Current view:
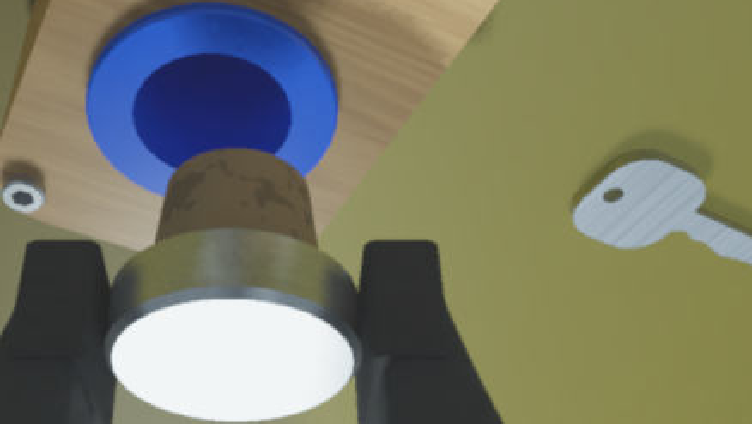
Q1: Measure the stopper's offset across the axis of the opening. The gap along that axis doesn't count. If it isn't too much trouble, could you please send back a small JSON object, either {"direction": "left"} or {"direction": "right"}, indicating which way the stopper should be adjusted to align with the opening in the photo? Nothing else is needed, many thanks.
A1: {"direction": "left"}

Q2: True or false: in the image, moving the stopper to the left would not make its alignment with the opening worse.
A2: True

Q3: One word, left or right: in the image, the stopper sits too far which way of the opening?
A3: right

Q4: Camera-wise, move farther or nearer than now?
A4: Nearer

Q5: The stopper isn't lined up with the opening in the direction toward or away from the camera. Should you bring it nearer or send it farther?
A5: Nearer

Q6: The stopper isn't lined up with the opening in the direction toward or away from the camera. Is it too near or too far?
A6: Too far

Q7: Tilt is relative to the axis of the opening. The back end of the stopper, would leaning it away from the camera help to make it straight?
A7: No

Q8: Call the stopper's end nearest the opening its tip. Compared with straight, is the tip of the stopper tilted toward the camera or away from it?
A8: The tip is tilted 6° toward the camera.
